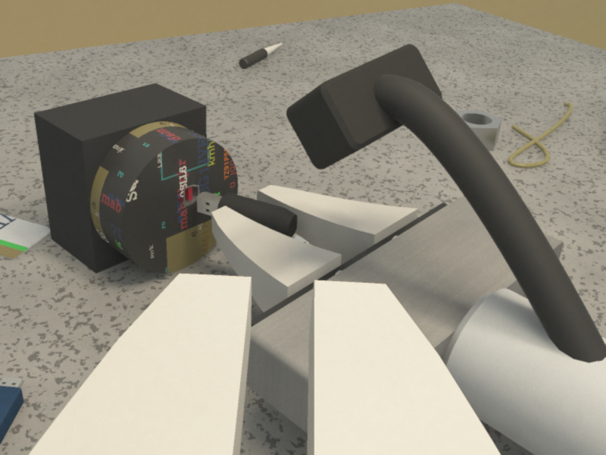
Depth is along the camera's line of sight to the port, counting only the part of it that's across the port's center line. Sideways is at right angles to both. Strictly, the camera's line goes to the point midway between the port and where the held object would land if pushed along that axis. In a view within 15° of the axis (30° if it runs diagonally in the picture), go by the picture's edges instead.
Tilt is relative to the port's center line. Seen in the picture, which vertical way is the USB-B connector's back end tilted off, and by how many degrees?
Up, 13°
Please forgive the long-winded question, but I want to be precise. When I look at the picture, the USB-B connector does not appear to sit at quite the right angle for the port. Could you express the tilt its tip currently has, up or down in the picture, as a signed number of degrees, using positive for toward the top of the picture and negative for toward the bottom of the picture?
-13°
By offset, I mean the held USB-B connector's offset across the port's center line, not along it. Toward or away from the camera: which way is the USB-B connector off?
Away from the camera
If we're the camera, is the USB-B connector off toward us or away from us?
away from us
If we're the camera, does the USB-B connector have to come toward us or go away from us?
toward us
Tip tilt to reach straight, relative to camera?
15° away from the camera.
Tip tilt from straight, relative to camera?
15° toward the camera.
